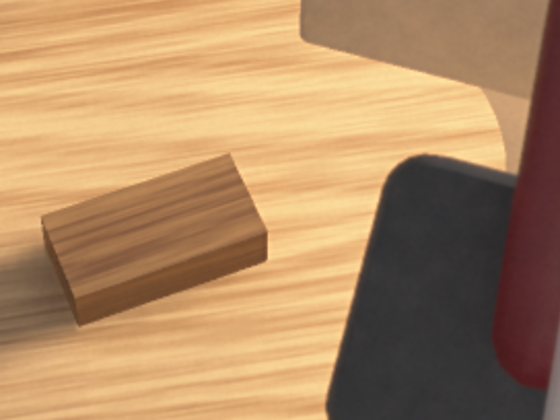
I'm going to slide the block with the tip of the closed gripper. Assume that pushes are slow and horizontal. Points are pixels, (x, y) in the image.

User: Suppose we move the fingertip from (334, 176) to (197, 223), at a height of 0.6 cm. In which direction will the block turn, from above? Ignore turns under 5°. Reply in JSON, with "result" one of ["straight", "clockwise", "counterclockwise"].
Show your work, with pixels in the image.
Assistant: In the image, it goes mostly left.
The center of mass is at (154, 239).
The push's line passes through the center of mass.
Pushing left, through the center of mass, slides it with almost no turn.
Answer: {"result": "straight"}
